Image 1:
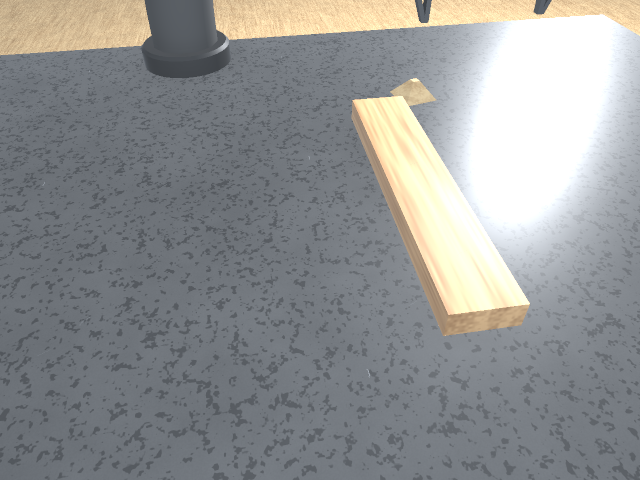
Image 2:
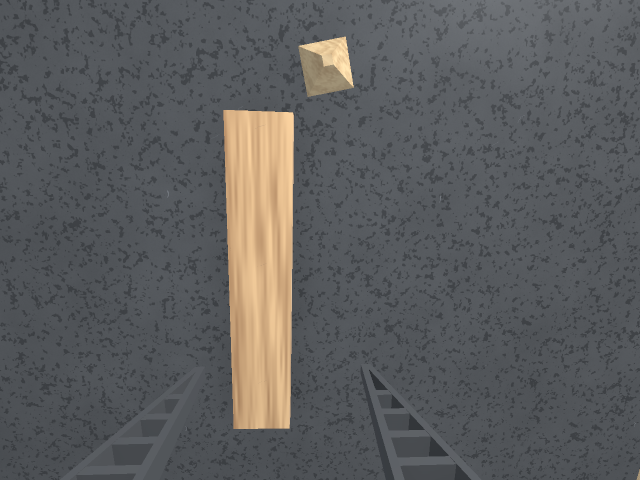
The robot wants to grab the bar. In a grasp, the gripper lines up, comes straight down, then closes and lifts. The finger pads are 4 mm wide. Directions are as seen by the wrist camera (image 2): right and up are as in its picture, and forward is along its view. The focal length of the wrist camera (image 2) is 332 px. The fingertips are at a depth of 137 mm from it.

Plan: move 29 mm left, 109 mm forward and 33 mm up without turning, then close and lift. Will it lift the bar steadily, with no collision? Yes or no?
Yes
